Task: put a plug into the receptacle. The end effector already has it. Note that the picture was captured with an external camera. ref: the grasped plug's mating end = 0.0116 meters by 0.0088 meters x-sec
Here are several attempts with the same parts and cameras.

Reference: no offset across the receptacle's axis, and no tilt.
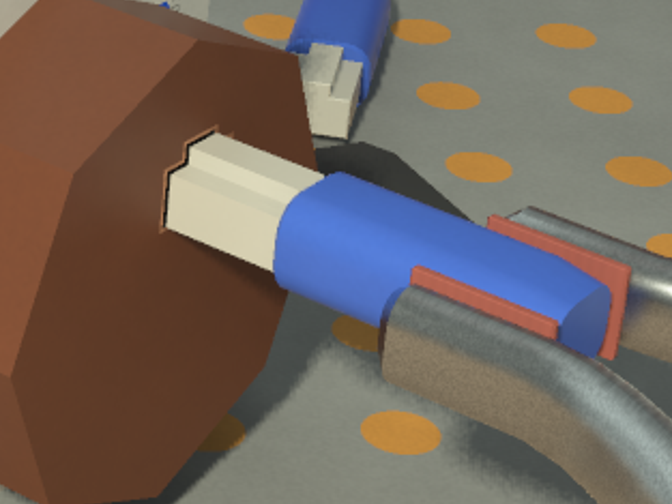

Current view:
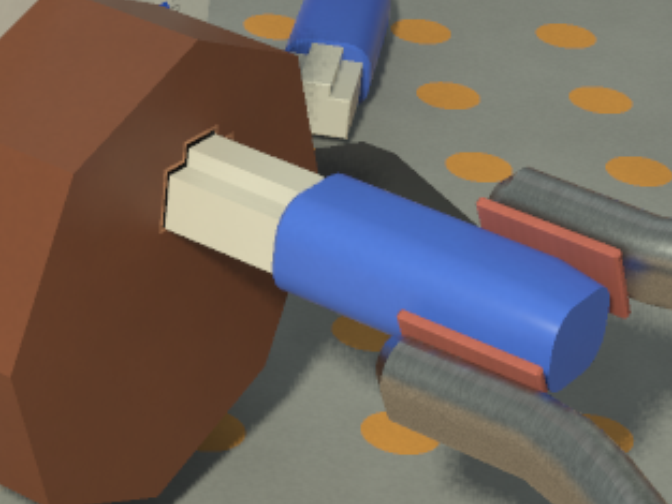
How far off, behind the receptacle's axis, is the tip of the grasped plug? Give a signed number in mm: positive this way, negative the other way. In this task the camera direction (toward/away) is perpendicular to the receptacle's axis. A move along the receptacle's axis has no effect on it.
-0.1
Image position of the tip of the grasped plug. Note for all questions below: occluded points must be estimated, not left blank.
[196, 184]
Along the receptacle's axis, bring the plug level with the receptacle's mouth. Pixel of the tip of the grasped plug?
[195, 183]

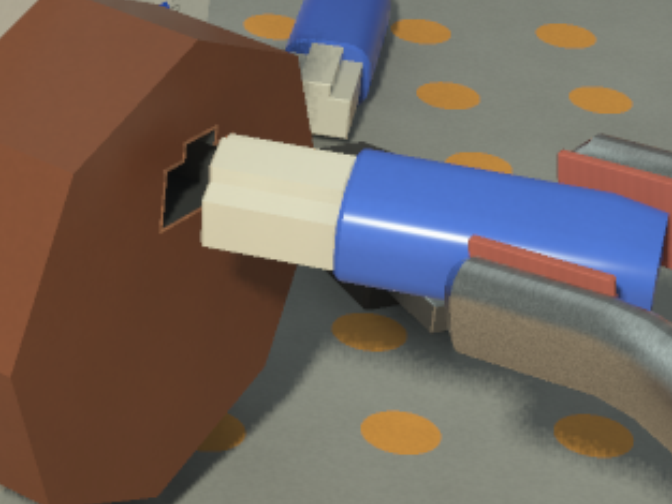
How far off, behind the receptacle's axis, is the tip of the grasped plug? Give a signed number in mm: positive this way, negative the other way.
-4.0
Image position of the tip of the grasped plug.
[214, 189]
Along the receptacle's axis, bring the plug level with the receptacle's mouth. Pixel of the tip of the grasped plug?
[180, 175]

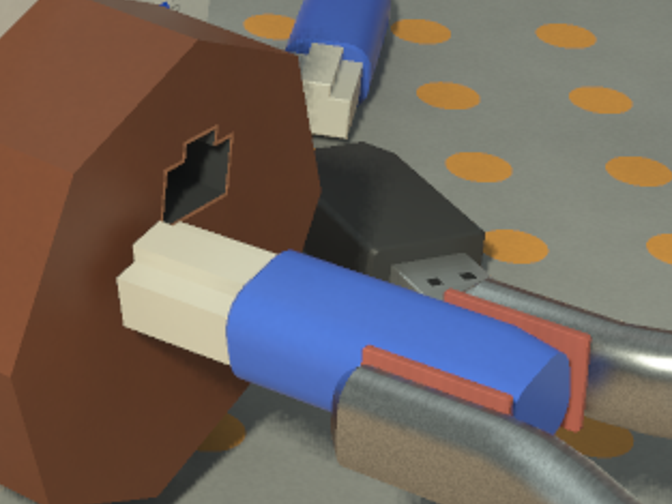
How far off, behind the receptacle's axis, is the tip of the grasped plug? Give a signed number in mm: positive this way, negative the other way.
-5.6
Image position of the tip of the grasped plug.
[149, 272]
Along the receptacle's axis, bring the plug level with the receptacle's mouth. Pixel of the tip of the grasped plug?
[134, 266]

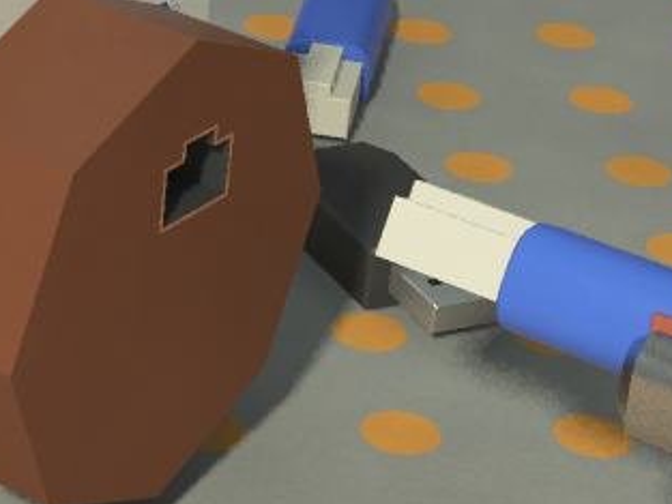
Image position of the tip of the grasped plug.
[407, 230]
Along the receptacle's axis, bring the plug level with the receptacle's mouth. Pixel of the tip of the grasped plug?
[206, 150]
